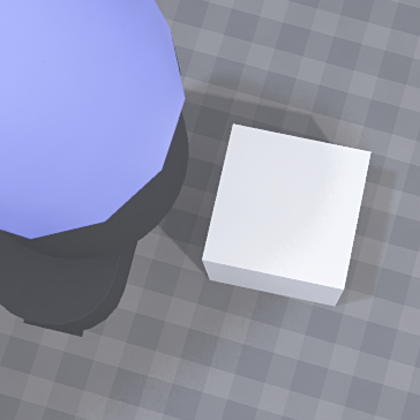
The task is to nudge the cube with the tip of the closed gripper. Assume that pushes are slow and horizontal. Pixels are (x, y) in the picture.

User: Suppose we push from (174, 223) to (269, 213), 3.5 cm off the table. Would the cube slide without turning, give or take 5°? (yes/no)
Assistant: yes
